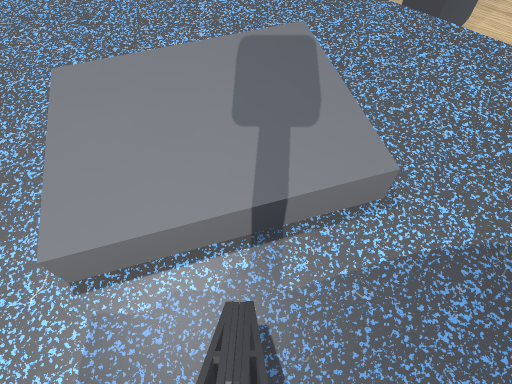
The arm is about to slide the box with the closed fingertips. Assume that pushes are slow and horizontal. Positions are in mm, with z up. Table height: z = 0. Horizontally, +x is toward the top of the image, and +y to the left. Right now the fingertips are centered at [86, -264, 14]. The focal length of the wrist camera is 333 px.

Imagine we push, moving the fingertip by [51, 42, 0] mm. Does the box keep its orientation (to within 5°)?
No.
